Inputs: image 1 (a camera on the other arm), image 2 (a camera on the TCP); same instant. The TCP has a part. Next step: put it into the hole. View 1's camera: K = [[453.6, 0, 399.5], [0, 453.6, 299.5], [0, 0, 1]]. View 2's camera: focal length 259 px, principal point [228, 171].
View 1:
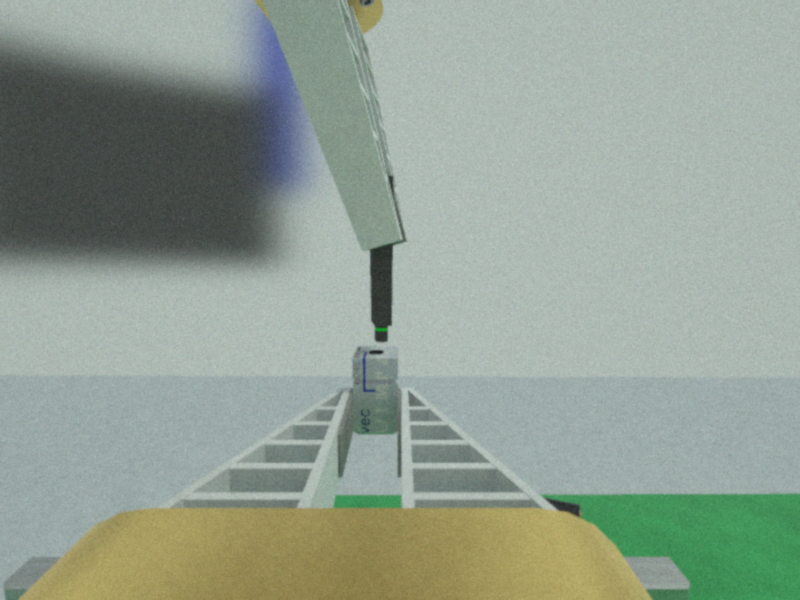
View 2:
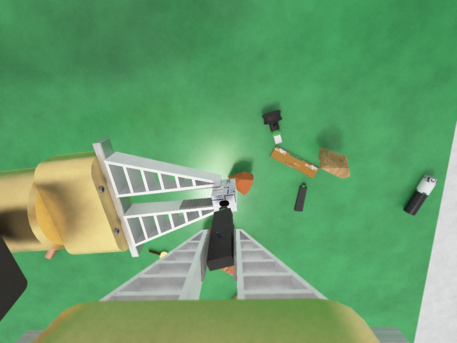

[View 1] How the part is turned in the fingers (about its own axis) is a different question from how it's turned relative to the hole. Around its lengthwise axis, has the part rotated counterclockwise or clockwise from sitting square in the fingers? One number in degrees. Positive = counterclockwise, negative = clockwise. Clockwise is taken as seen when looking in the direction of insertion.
+15.6

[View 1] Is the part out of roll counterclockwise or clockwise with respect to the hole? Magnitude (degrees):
Counterclockwise, 9.6°

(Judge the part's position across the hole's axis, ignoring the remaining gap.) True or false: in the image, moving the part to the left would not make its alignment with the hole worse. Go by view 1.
True

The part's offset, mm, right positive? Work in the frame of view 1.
1.5 mm
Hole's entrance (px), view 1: [376, 352]
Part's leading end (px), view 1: [381, 340]
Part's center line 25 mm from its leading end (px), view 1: [380, 259]
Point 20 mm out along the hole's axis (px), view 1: [375, 287]
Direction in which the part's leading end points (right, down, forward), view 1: [0.00, 0.99, 0.10]
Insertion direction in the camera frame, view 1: [0.00, 0.99, 0.12]
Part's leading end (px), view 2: [223, 208]
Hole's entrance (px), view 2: [224, 203]
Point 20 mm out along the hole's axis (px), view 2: [222, 221]
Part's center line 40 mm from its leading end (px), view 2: [221, 250]
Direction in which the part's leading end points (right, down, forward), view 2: [0.01, -0.39, 0.92]
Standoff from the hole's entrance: 3.7 mm
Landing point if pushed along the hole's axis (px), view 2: [223, 205]
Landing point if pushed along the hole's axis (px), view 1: [381, 352]
